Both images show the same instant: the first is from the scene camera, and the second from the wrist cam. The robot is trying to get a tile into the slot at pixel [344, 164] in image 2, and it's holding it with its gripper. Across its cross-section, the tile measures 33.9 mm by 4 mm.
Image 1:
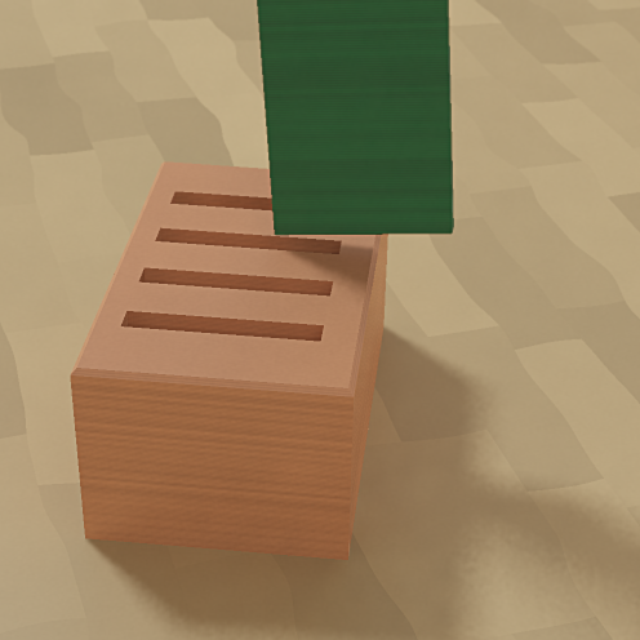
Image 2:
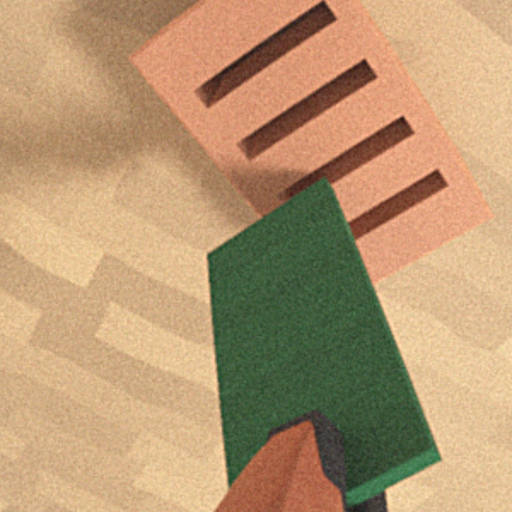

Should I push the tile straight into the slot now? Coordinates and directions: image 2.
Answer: Not yet. Swing the tile's rear end 10 degrees left and 5 degrees to the near side, pivoting on its tip. Roll it 2 degrees counterclockwise, as seen from its rear end. Shift the tile 17.3 mm right and 13.6 mm to the near side. Then guide it straight in.
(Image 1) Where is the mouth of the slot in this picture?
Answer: (248, 241)
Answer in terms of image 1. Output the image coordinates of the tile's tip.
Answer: (364, 231)
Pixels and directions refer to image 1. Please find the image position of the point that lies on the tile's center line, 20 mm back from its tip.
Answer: (358, 126)
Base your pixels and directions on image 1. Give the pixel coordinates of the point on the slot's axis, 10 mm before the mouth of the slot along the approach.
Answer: (248, 193)
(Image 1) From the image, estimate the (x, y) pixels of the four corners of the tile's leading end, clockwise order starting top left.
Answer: (278, 229), (454, 227), (452, 234), (274, 235)
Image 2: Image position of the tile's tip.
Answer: (268, 221)
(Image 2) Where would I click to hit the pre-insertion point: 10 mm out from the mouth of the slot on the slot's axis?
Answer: (346, 181)
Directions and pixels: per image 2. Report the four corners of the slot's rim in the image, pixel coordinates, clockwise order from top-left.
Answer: (275, 194), (403, 114), (415, 133), (289, 211)
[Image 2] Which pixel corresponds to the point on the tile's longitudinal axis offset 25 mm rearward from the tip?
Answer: (283, 285)
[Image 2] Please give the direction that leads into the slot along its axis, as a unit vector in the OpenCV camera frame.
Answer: [0.01, -0.54, 0.84]
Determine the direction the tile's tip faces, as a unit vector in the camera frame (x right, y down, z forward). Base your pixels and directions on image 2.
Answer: [-0.17, -0.61, 0.78]
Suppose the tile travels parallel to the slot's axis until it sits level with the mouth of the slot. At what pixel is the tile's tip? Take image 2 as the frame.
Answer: (269, 214)
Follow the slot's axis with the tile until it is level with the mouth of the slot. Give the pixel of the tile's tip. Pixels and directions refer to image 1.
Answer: (363, 247)
